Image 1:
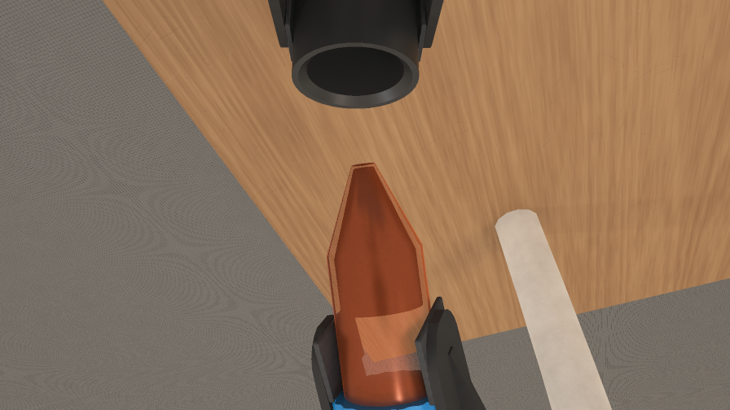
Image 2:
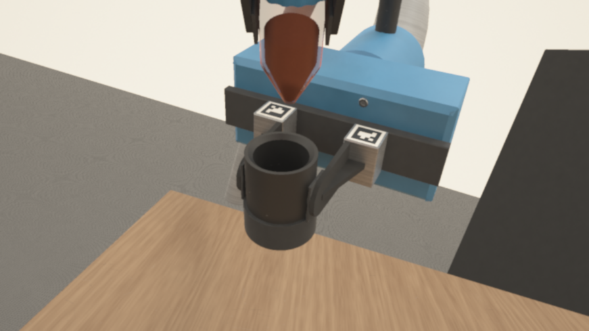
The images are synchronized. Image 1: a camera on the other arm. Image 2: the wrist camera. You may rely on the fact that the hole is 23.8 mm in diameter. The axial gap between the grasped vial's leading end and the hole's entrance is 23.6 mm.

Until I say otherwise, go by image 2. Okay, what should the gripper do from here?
Swing the grasped vial's tail end 18° farther from the camera, pivoting on its tip. Move the grasped vial 3.1 mm left and 2.1 mm closer to the camera. Then slide it straight in.
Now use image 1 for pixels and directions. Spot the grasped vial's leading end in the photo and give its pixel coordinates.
[363, 164]
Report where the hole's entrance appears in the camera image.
[355, 79]
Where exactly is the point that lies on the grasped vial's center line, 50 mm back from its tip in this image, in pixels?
[392, 387]
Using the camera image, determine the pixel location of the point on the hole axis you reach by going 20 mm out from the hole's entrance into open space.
[355, 155]
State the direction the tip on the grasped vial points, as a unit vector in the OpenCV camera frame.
[-0.13, -0.99, 0.03]
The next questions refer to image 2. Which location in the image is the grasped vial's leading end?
[289, 99]
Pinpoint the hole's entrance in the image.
[281, 151]
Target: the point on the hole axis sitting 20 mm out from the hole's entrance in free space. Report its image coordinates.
[281, 109]
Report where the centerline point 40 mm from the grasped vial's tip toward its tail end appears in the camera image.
[292, 9]
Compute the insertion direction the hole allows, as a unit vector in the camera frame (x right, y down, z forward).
[-0.02, 0.80, 0.60]
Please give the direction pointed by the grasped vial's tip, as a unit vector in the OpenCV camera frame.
[-0.02, 0.59, 0.81]
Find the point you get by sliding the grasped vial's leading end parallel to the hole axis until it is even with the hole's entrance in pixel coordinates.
[288, 148]
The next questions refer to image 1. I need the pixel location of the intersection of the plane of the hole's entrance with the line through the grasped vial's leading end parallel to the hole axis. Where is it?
[363, 72]
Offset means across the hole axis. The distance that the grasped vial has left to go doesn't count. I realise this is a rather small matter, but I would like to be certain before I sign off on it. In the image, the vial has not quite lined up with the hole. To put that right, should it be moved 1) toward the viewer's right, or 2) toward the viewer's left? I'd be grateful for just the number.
2
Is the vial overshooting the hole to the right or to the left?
right
